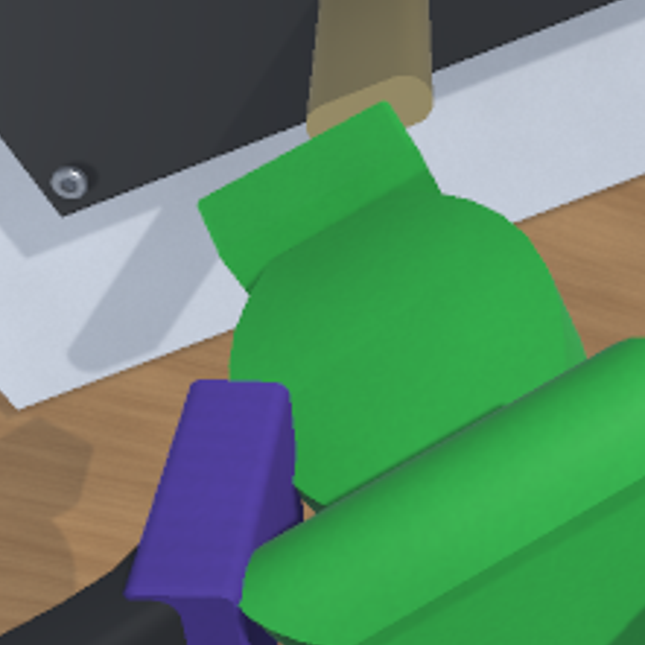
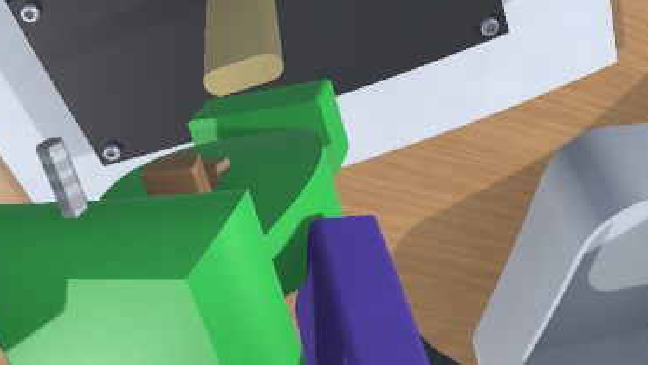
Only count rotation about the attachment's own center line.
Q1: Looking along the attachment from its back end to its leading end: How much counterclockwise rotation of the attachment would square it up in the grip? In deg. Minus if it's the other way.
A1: -21
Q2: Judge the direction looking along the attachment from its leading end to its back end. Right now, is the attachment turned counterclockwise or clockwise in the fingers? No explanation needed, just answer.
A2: clockwise
